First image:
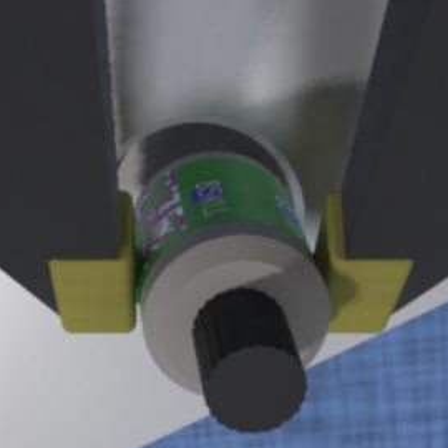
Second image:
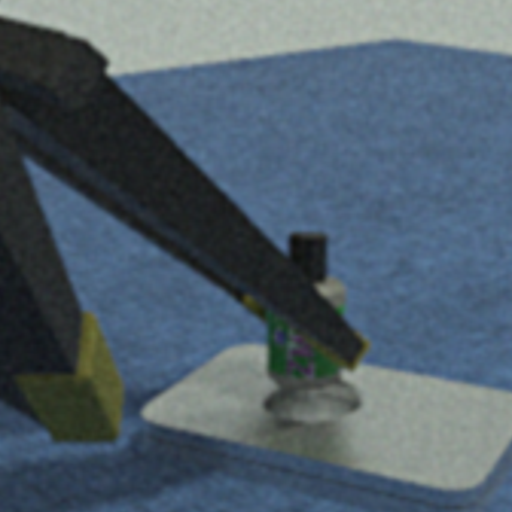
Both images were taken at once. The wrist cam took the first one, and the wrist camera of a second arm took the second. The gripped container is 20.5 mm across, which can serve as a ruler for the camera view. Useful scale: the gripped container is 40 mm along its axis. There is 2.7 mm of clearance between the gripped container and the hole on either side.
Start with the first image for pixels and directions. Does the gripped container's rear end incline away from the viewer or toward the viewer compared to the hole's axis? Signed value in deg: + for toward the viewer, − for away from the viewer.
-7
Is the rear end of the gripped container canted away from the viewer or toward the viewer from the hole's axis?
Away
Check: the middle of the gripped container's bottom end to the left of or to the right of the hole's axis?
Right
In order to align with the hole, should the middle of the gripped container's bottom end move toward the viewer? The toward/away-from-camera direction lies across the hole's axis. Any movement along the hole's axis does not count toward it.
No
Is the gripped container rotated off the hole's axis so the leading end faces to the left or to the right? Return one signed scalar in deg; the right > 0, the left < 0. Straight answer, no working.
-4
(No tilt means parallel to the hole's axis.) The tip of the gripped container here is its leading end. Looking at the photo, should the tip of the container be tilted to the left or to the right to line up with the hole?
To the right.
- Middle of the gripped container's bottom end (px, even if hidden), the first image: [210, 220]
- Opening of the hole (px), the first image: [197, 221]
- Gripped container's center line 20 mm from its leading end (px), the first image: [230, 294]
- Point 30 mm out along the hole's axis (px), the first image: [203, 308]
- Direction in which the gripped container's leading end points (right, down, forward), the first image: [-0.08, -0.47, 0.88]
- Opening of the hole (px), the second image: [312, 397]
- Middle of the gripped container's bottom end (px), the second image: [303, 381]
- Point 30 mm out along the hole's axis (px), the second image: [311, 293]
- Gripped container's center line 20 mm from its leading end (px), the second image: [306, 309]
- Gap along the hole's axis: 4.7 mm
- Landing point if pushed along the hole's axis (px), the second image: [304, 397]
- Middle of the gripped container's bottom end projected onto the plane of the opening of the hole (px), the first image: [209, 209]
